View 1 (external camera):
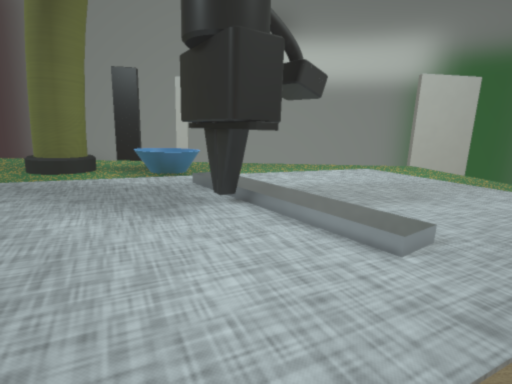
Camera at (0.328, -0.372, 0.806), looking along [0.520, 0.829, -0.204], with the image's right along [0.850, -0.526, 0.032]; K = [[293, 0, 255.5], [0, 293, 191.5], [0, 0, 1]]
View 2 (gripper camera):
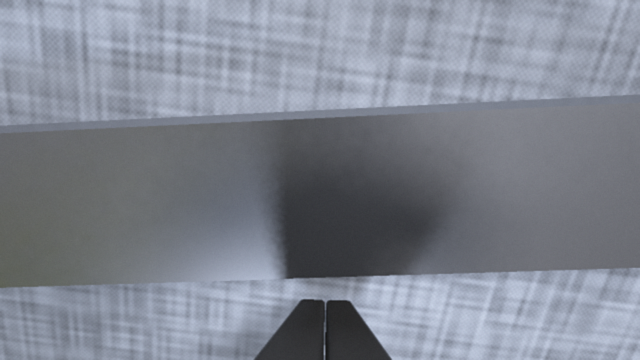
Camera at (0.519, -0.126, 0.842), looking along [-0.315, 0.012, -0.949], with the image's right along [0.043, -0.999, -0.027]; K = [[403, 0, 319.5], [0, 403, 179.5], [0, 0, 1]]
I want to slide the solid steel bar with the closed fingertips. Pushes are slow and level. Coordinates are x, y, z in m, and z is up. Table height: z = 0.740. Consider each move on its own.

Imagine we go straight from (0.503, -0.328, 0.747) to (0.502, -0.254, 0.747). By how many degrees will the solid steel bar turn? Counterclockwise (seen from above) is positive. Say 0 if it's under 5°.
0

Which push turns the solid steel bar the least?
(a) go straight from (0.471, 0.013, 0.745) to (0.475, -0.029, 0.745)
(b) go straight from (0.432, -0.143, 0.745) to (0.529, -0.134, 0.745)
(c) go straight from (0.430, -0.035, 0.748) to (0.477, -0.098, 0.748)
(a)

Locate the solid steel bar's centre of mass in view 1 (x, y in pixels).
(274, 196)

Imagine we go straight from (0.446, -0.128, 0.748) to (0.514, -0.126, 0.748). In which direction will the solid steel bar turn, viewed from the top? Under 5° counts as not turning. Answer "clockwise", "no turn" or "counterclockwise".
clockwise

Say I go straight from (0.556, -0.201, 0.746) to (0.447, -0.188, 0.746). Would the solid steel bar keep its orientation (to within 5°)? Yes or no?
No
